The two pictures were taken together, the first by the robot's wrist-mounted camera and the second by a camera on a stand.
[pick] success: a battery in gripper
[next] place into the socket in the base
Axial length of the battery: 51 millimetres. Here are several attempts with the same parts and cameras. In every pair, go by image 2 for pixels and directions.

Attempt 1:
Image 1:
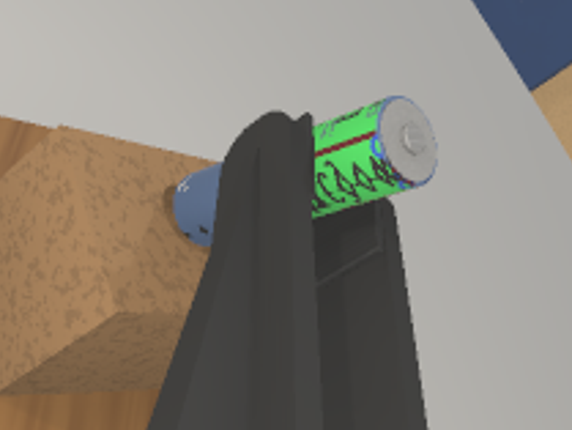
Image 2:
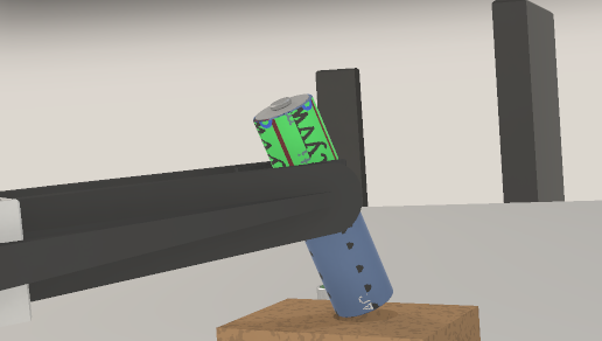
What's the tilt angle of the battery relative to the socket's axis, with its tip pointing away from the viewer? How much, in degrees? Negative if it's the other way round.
13
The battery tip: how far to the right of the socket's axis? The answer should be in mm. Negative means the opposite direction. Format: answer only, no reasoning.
0.0
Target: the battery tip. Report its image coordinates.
(364, 302)
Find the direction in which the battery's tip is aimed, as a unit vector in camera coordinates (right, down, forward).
[0.39, 0.90, 0.19]

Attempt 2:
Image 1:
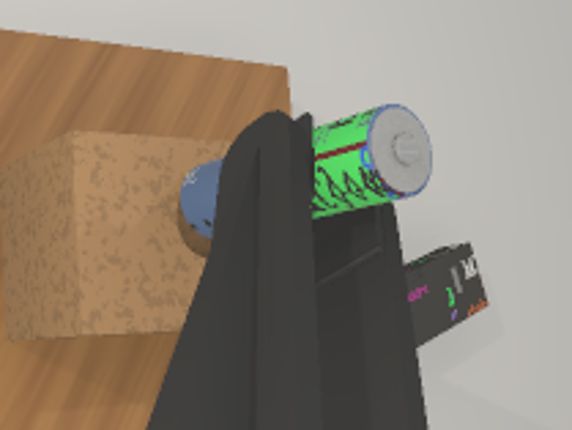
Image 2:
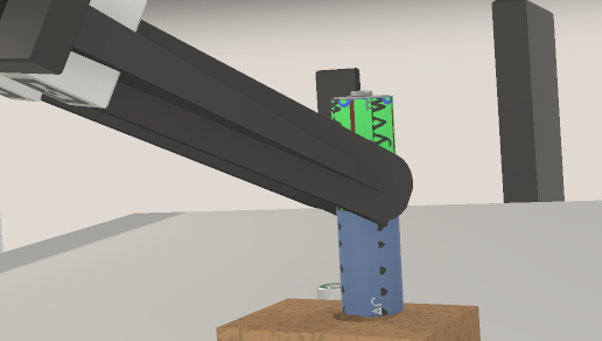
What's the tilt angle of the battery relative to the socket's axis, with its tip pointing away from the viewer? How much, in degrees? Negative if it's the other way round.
1
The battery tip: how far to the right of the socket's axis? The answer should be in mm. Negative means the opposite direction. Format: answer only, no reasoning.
1.7
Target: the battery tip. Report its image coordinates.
(372, 311)
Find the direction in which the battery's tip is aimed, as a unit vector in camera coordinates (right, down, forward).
[0.06, 1.00, 0.04]

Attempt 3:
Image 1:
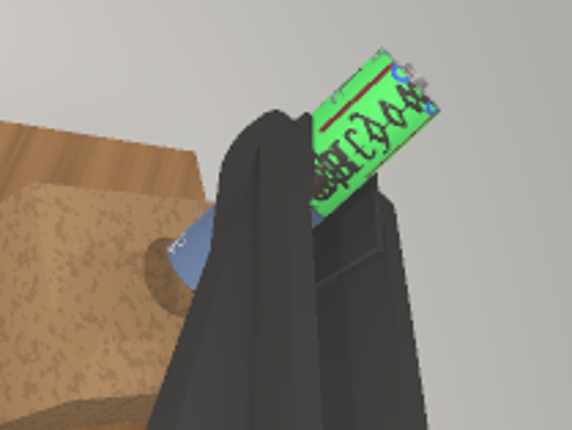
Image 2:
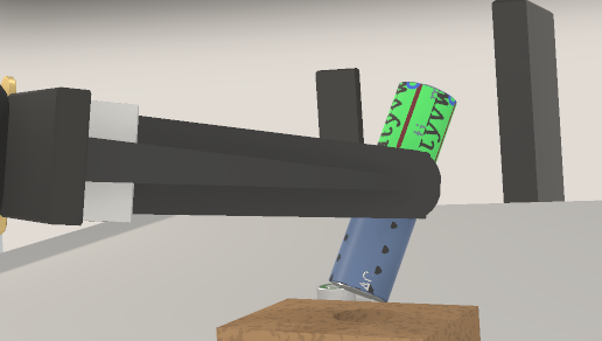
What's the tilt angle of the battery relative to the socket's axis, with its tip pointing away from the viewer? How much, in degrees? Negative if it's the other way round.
-15
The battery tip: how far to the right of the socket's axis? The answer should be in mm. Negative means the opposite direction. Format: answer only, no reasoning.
-1.5
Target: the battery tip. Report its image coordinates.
(357, 292)
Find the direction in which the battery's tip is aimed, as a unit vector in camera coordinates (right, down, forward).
[-0.36, 0.92, -0.17]

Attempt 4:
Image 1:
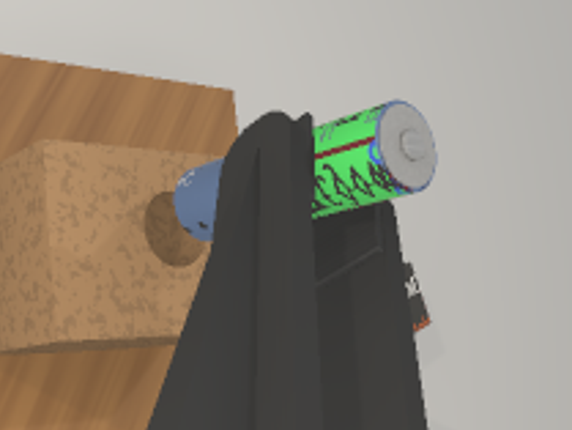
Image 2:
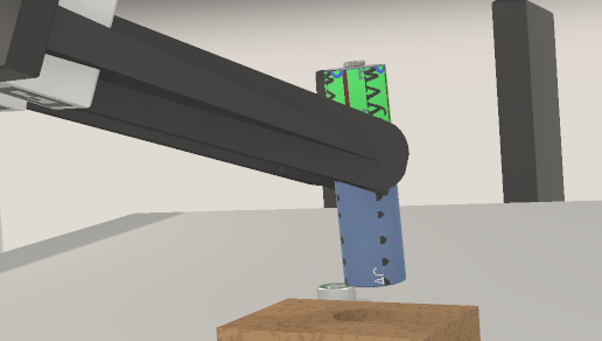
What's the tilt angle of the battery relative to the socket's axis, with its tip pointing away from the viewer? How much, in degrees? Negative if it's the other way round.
2
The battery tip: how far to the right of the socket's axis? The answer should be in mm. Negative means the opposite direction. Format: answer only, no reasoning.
2.8
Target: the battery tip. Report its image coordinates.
(375, 281)
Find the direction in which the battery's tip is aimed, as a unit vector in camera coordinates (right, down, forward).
[0.10, 0.99, 0.05]
